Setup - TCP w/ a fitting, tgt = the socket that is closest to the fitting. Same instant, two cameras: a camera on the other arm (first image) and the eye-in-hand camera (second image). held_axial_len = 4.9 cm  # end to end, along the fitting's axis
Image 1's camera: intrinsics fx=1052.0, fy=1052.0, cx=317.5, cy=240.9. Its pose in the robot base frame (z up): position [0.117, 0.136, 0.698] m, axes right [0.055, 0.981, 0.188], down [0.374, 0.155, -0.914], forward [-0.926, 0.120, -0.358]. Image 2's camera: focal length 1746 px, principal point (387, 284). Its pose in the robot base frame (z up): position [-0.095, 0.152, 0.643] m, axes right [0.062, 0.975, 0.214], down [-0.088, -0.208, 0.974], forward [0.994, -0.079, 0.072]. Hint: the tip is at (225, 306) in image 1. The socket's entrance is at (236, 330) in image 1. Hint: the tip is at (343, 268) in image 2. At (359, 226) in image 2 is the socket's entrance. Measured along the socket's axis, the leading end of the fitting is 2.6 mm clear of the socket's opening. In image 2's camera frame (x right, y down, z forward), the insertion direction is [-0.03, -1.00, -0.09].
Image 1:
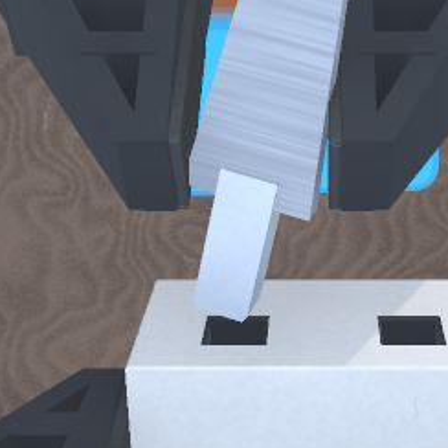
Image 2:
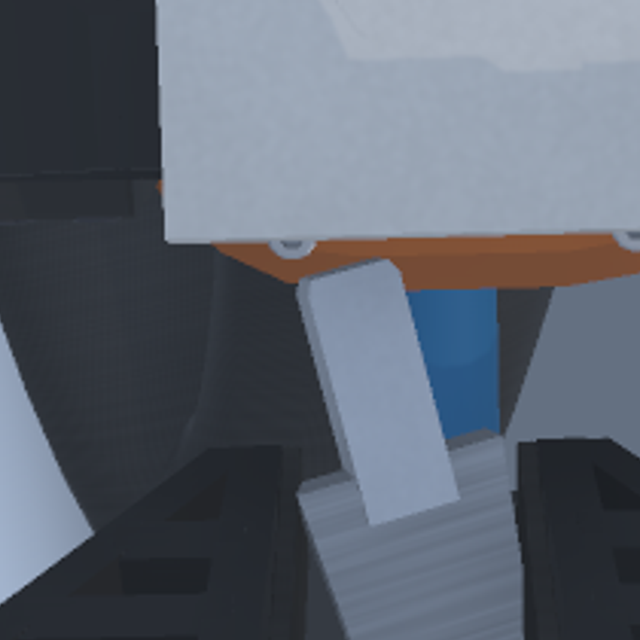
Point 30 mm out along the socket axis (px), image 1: (227, 52)
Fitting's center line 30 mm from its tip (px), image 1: (287, 32)
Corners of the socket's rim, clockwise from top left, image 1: (210, 317), (266, 317), (263, 343), (204, 343)
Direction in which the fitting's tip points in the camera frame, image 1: [-0.23, 0.90, 0.36]
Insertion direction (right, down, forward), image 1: [0.00, 0.93, 0.37]
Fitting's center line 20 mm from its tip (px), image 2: (422, 568)
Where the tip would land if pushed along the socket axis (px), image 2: (342, 227)
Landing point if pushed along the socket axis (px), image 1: (226, 327)

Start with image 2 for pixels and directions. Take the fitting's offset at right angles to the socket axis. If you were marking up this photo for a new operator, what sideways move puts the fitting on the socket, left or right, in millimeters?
Right, 1.1 mm

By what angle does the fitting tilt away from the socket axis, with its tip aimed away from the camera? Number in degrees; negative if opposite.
0
